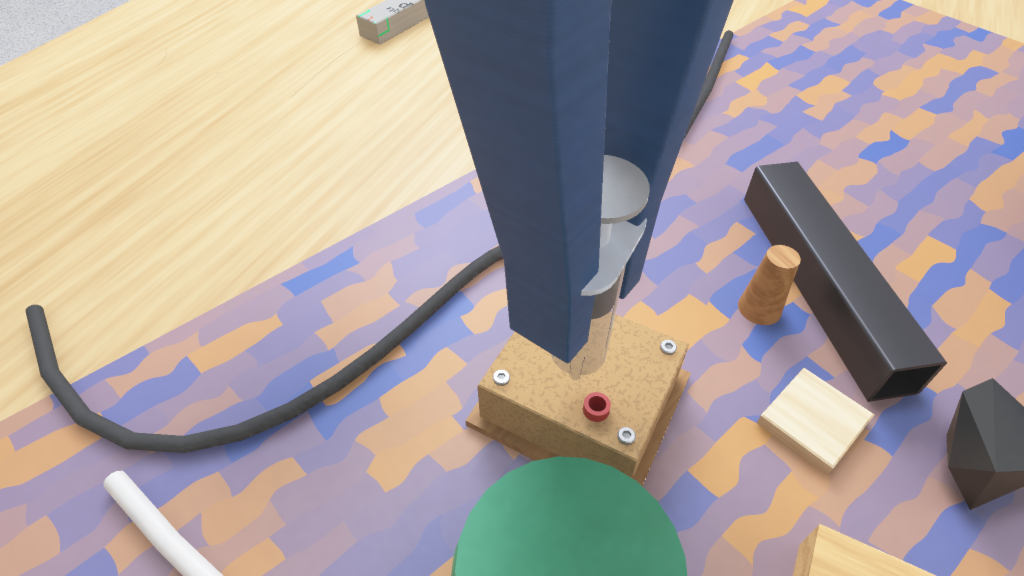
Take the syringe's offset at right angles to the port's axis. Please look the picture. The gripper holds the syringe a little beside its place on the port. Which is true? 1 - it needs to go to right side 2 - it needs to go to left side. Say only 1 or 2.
1

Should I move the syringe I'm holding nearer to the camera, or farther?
I should move it nearer.

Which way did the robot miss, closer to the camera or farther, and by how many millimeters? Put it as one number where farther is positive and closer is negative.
+0.7 mm

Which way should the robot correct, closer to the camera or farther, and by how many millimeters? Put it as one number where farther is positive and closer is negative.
-0.7 mm

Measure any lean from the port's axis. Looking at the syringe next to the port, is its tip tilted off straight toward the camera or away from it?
Its tip is tilted off away from the camera.
